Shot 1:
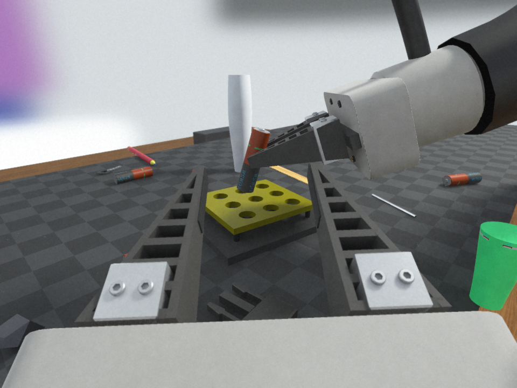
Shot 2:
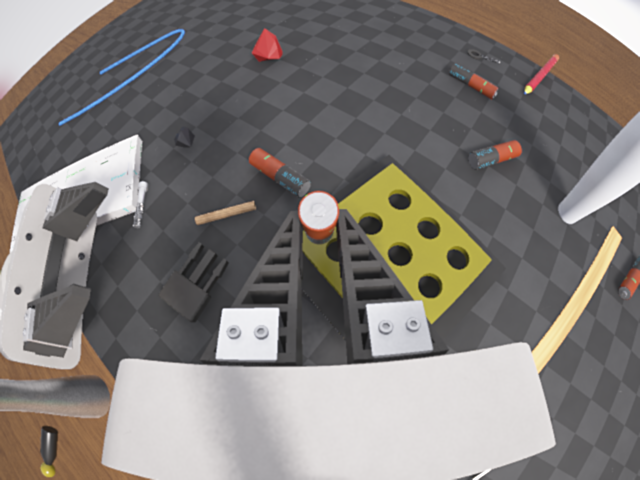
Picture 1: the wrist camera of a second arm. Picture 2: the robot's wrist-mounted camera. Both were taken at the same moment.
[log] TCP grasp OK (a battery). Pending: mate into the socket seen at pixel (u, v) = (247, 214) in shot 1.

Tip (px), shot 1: (244, 189)
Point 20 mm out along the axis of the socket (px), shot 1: (246, 193)
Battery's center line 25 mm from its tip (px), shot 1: (253, 160)
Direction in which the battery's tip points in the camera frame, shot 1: [-0.27, 0.90, 0.34]
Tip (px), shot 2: (319, 230)
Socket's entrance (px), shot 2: (338, 249)
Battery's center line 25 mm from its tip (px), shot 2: (319, 222)
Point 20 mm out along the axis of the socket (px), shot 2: (338, 236)
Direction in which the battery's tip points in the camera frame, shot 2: [0.00, 0.11, 0.99]
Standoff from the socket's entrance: 27.6 mm
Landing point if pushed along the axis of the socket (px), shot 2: (321, 249)
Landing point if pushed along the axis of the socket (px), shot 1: (245, 219)
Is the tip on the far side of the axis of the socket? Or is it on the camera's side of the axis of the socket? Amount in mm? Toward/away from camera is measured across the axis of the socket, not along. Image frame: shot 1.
9.6 mm to the camera's side
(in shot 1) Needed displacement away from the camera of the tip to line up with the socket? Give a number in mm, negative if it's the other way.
9.6
